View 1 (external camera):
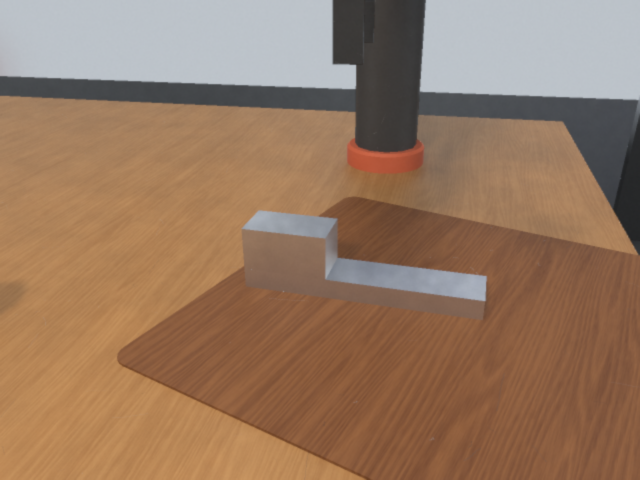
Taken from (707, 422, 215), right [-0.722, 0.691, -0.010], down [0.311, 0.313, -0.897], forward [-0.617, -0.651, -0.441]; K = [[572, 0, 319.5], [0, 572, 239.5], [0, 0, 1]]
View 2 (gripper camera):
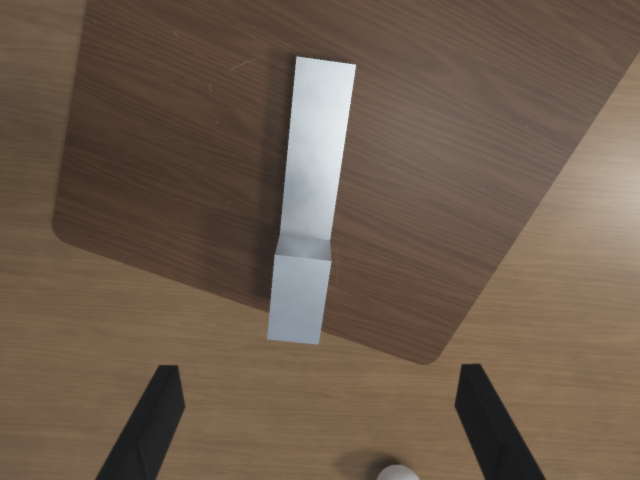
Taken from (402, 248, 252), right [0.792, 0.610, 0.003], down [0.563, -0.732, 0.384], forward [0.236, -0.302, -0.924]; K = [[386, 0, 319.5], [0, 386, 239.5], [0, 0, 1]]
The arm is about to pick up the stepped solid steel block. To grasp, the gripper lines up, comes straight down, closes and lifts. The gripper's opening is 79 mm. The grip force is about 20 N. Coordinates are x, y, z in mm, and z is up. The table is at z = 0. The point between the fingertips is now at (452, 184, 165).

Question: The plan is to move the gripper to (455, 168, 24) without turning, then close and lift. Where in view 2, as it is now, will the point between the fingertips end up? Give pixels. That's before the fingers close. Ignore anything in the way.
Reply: (308, 240)

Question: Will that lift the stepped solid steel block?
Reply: Yes
